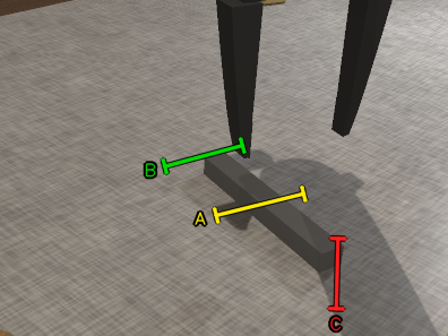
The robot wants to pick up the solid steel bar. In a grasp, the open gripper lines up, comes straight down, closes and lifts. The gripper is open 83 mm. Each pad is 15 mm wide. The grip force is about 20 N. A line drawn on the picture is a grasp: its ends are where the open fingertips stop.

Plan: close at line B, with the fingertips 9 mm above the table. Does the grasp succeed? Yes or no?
No
